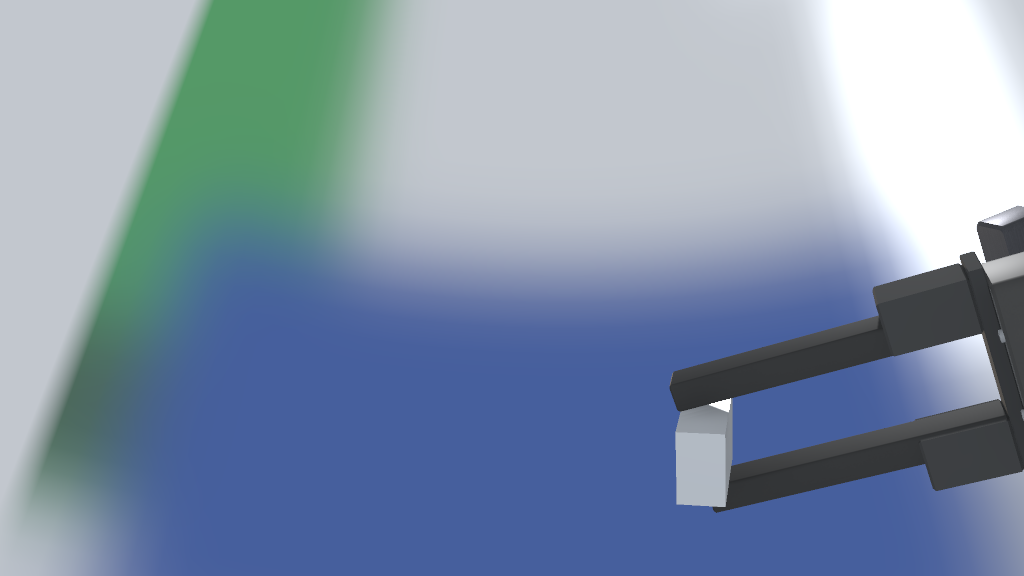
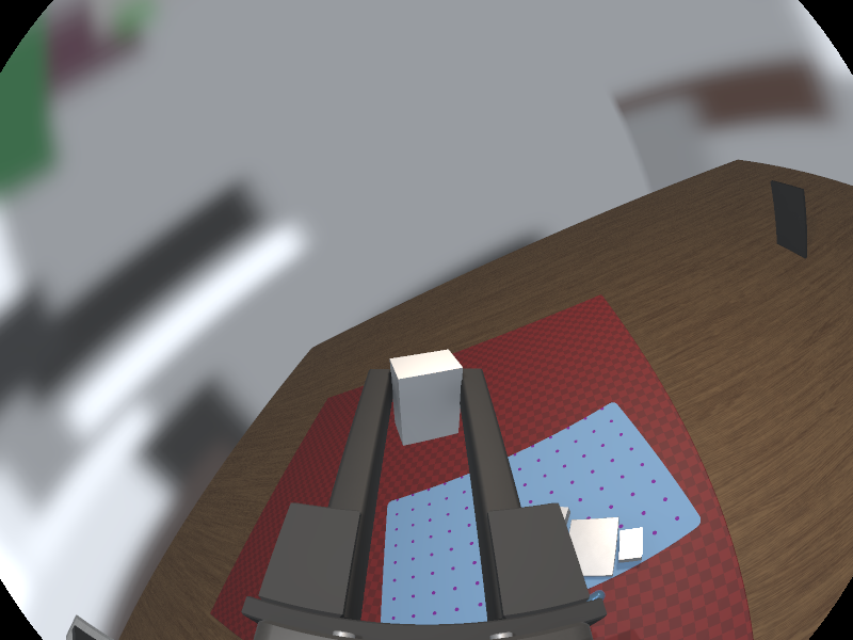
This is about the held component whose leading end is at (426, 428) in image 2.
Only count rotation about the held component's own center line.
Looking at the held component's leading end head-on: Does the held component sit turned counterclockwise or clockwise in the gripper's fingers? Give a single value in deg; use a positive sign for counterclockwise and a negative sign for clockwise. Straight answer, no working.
-18
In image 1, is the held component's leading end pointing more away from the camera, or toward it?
Toward
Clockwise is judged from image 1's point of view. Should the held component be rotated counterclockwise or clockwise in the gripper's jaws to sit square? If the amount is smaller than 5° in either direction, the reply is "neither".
Counterclockwise
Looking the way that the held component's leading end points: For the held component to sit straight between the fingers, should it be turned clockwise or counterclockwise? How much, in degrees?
18° clockwise
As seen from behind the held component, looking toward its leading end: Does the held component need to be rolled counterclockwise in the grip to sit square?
No
